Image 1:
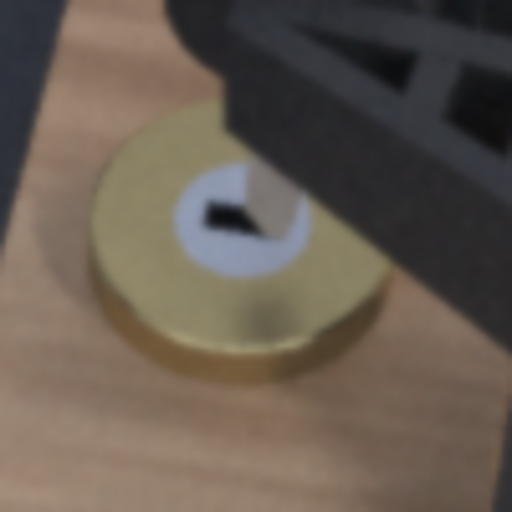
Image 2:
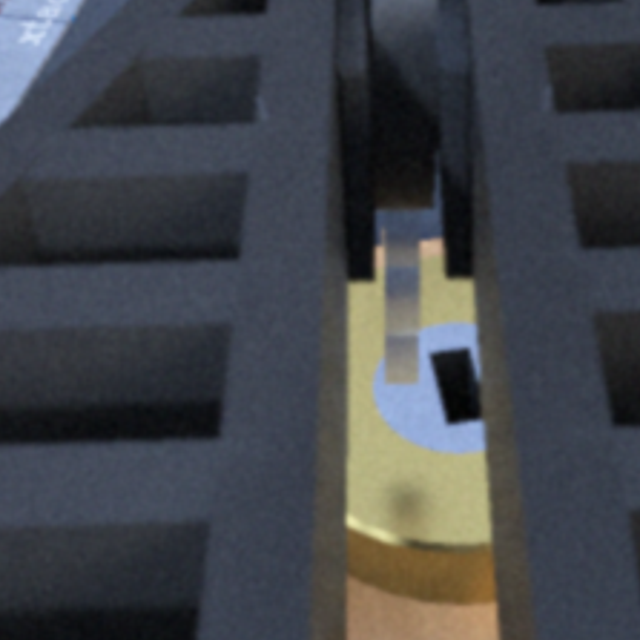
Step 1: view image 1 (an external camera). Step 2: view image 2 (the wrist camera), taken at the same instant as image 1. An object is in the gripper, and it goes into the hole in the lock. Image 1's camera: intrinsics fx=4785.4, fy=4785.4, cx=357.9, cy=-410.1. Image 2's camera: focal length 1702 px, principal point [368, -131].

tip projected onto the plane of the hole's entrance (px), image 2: [404, 437]
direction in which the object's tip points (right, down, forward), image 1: [-0.06, 0.69, 0.72]
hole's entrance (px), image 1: [243, 220]
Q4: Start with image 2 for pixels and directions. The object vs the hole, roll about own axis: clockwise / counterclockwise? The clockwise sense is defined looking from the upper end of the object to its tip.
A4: clockwise
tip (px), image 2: [401, 373]
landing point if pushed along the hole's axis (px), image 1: [277, 269]
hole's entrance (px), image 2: [458, 385]
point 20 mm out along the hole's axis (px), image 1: [249, 85]
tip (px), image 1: [280, 228]
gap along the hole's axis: 6.2 mm
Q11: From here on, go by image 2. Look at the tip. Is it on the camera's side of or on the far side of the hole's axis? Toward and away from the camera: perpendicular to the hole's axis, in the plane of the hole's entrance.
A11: camera's side
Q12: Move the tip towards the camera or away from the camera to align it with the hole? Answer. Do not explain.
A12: away
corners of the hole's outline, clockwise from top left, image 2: [428, 352], [469, 347], [489, 419], [446, 426]
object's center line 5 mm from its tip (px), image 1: [283, 194]
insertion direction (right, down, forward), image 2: [0.04, 0.87, 0.50]
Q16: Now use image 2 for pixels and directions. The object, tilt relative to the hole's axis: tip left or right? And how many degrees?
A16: 2° left
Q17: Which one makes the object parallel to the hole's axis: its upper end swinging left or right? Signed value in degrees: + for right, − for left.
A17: -2
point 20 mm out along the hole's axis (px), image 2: [454, 168]
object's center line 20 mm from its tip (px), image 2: [401, 142]
